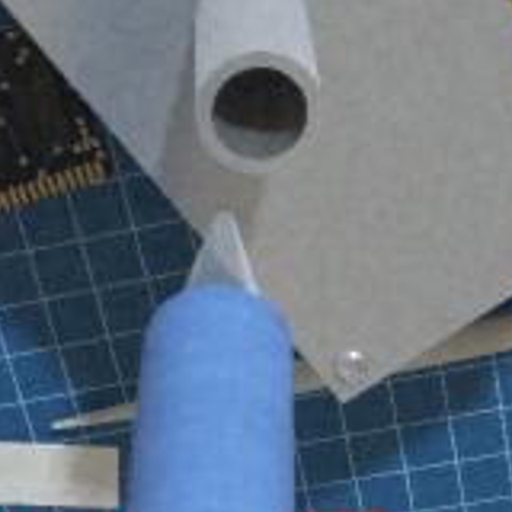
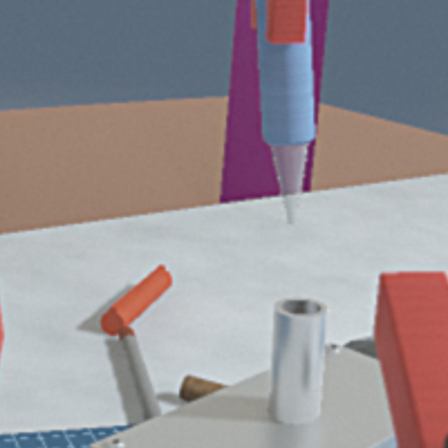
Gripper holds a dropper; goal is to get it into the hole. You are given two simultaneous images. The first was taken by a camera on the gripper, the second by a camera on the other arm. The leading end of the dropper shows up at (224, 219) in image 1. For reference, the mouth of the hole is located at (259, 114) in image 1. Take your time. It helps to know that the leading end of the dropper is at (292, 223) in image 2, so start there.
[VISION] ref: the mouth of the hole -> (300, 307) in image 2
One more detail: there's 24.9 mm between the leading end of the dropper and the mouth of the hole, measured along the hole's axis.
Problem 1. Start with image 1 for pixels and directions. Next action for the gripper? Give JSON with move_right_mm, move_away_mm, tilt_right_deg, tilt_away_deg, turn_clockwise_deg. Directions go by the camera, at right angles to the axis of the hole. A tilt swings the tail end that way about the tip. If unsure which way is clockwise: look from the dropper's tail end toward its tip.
{"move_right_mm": 5.1, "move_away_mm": -2.6, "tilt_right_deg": 3, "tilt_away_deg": -5, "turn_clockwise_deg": 0}
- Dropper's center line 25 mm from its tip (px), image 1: (217, 342)
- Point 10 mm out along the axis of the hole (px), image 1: (262, 144)
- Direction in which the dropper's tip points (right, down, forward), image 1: [0.04, -0.63, 0.78]
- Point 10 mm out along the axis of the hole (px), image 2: (302, 276)
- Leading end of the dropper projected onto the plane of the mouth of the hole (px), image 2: (288, 301)
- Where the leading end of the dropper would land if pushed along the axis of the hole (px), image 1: (220, 136)
